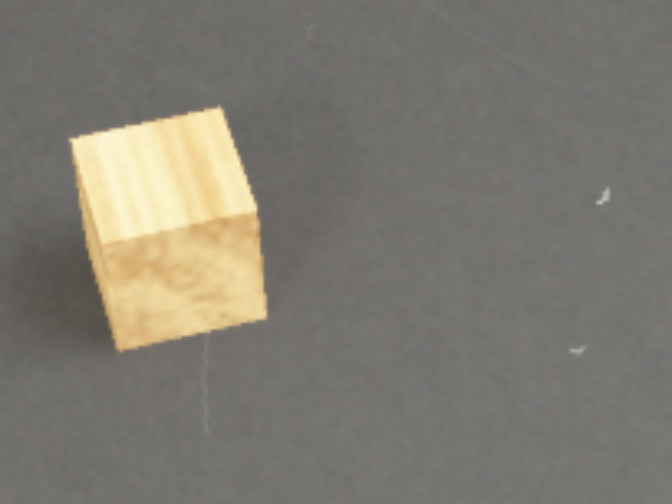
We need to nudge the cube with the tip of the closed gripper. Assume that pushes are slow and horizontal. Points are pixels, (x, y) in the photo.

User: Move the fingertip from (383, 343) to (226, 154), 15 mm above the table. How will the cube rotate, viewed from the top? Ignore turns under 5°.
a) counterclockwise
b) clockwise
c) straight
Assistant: a

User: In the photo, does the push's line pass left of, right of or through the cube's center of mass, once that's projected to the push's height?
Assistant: Right of it

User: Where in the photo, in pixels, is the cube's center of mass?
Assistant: (169, 229)
